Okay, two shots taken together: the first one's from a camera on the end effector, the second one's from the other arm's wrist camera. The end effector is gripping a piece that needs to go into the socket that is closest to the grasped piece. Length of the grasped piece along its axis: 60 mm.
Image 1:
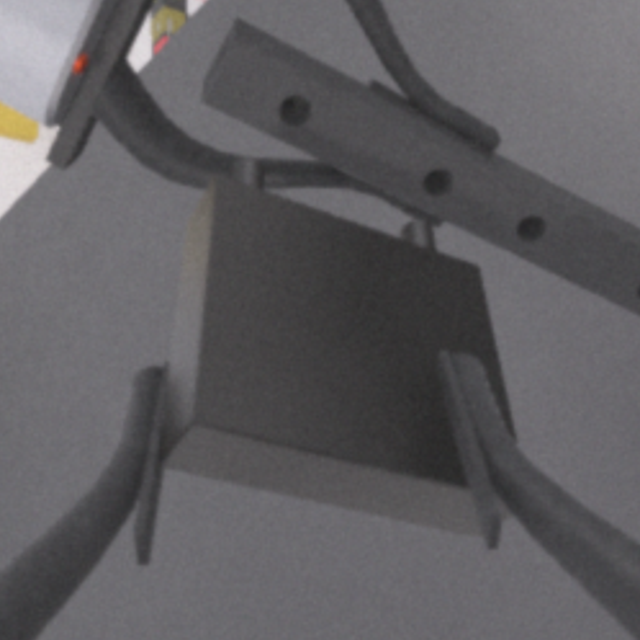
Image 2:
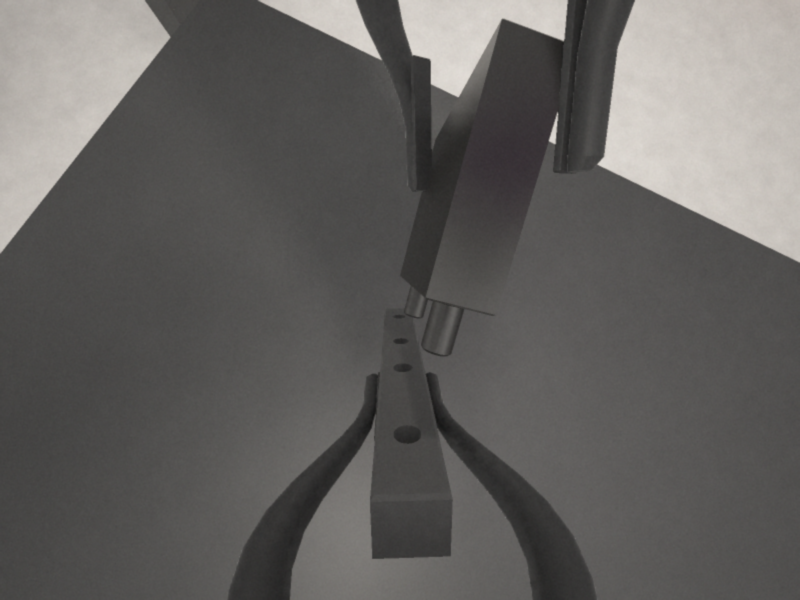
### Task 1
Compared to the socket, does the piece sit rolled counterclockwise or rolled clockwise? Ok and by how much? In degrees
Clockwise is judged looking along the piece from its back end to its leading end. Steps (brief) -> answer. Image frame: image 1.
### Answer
Across its leading end, its midline runs from [232, 163] to [429, 234]
Matched to the socket, that would run from [234, 160] to [426, 237]
So it's rolled about 3° counterclockwise
=> counterclockwise, 3°

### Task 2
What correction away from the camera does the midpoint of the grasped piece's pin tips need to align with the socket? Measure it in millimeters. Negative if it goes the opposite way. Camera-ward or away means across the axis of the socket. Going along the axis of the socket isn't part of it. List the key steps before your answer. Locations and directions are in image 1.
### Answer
Image 1: leading end at [335, 200], socket at [368, 147]
Image 2: leading end at [421, 329], socket at [404, 394]
Let g be the gap along the axis, d the offset away from image 1's camera, and s the offset to the right in image 1
s ≈ -9.5 mm
In image 1 it looks 8.4 mm out along the axis: 0.44 g + 0.9 d + 0.05 s = 8.4
In image 2 it looks 17.2 mm out along the axis: 0.86 g + 0.36 d + 0.37 s = 17.2
Solving: g = 25.1 mm, d = -2.4 mm
=> 2.4

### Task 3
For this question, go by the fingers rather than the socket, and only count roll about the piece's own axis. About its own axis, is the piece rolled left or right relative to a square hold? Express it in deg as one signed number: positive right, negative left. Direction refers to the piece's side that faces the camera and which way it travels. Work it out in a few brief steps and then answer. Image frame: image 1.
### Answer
Across its leading end, its midline runs from [232, 163] to [429, 234]
Square in the fingers, that would run from [223, 202] to [447, 199]
So it's rolled about 27° right
=> 27

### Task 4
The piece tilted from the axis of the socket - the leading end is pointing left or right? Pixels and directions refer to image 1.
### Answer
right

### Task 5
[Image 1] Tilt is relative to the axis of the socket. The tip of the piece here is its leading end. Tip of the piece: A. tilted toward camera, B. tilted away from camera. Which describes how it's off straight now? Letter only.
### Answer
A

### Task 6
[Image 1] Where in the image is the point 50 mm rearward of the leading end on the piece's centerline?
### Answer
[347, 427]

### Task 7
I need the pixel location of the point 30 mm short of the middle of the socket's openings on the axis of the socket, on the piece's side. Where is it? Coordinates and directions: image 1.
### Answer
[386, 211]

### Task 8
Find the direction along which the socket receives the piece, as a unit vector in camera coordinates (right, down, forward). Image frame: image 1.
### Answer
[-0.04, -0.45, 0.89]

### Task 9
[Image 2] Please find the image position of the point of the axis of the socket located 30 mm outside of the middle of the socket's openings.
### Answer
[403, 305]

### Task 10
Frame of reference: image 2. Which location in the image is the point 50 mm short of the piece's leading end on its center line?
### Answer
[472, 146]

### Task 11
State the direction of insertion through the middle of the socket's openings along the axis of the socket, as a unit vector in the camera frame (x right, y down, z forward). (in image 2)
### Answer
[0.01, 0.97, 0.25]

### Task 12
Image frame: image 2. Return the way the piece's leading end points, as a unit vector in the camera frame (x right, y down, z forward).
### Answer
[-0.25, 0.96, 0.12]

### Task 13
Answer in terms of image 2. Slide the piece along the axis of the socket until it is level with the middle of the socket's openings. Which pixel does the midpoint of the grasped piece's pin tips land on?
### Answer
[421, 410]

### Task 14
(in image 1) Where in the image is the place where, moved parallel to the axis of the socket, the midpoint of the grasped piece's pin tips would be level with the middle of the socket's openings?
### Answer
[326, 147]
